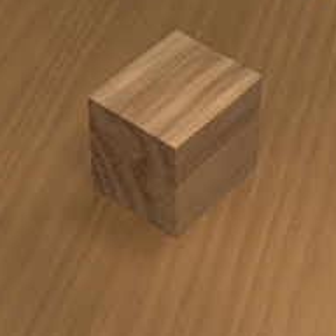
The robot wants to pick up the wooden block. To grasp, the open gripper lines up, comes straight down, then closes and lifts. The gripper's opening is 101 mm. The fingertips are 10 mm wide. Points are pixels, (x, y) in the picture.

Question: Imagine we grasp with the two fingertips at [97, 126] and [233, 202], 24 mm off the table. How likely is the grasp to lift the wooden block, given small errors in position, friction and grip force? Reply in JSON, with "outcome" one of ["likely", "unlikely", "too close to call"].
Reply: {"outcome": "likely"}
